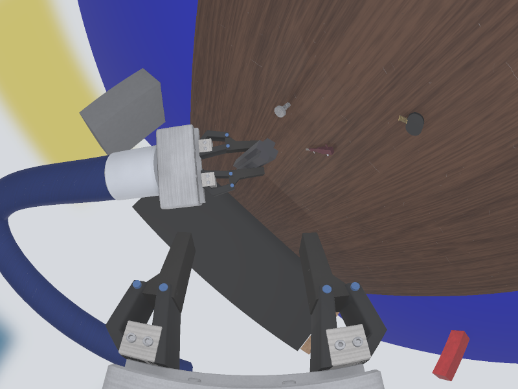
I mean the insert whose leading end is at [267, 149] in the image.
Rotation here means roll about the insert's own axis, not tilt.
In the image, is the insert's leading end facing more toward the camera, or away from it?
Toward

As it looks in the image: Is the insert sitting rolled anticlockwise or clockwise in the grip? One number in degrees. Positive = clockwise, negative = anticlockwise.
31.7
